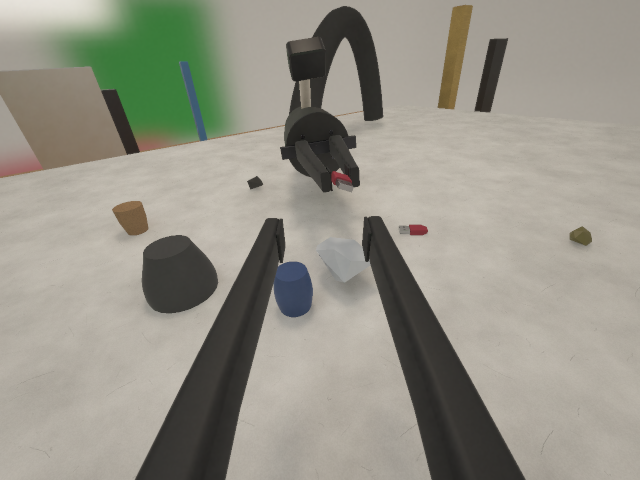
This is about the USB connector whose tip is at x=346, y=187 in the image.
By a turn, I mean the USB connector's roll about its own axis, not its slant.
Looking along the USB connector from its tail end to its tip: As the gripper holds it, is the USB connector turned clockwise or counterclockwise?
Counterclockwise
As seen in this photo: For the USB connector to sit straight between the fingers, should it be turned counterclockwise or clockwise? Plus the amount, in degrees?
Counterclockwise, 25.9°
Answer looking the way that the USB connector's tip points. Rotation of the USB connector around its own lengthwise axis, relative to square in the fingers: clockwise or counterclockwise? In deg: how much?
Counterclockwise, 25.9°
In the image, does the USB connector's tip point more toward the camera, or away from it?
Toward
